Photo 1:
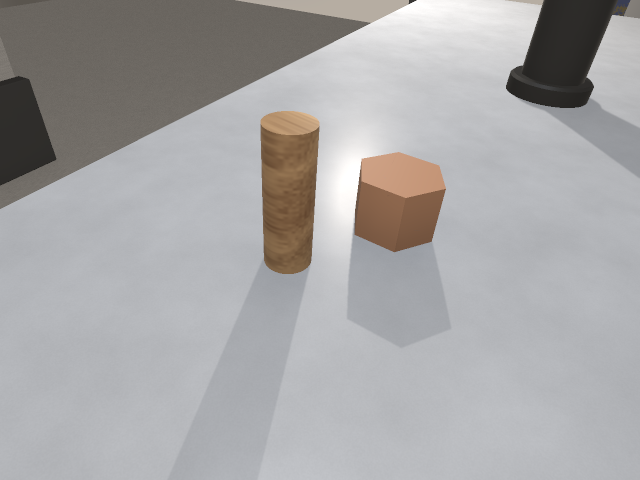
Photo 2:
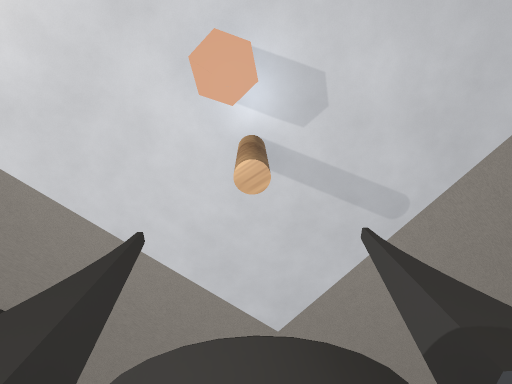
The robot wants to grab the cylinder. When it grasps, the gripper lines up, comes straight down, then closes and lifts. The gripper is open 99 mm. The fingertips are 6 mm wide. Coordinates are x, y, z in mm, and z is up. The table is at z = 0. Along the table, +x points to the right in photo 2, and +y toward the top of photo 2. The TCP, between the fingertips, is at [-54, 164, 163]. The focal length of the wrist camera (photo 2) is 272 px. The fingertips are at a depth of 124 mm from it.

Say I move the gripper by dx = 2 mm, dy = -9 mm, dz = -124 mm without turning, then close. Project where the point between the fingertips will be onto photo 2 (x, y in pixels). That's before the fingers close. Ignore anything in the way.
[254, 167]

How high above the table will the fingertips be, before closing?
39 mm

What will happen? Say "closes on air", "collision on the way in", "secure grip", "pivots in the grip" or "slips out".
secure grip

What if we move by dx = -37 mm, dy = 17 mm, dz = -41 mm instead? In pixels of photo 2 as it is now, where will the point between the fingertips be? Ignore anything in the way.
[186, 169]

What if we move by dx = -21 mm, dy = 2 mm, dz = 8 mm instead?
[202, 241]
